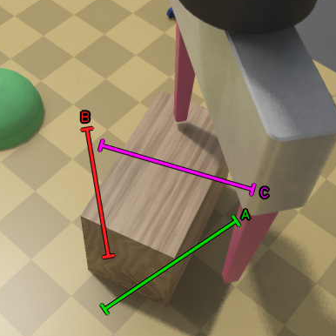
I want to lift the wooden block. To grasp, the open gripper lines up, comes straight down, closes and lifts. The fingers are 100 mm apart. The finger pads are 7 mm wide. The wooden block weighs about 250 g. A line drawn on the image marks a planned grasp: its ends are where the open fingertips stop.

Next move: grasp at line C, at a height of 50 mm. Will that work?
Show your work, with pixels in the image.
Open fingertips: (101, 145) and (252, 189)
Way in: clear.
The fingers overlap it by 22 mm from their tips.
Width at the pads: 57 mm
Once gripped, the pads press on it about 5° from head-on.
Weight: about 250 g
Center of mass: (163, 197), 16 mm horizontally from the middle of where it's gripped
The pads can hold that.
Answer: Yes.
